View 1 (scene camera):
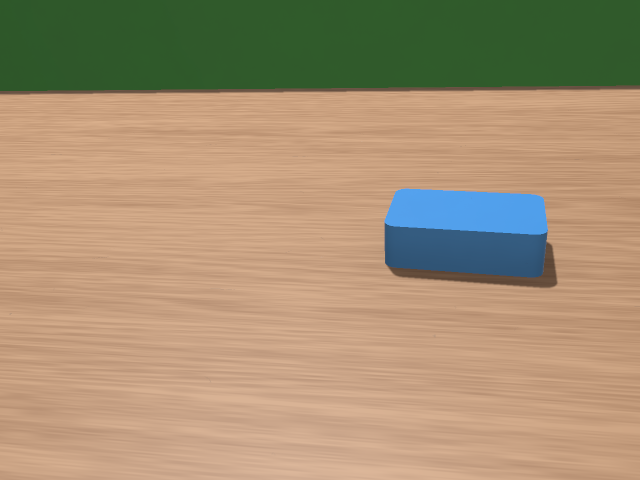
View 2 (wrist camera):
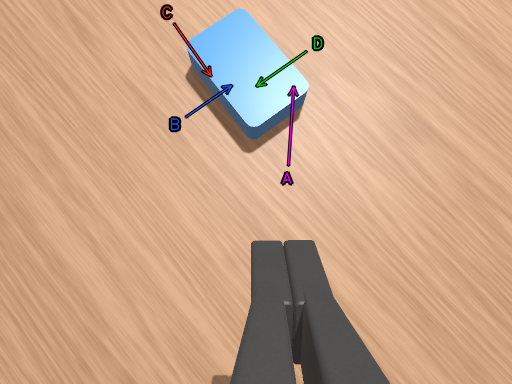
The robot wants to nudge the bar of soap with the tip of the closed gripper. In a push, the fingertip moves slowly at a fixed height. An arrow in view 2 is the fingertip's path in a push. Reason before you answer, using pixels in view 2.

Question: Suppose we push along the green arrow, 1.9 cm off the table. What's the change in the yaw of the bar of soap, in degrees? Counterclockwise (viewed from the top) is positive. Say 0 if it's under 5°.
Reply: Center of mass: [247, 74]
Path: [306, 51] to [257, 85]
Looking along the push, its line passes 1.5 cm left of the center of mass.
Pushing on the left turns it clockwise.
Answer: -40
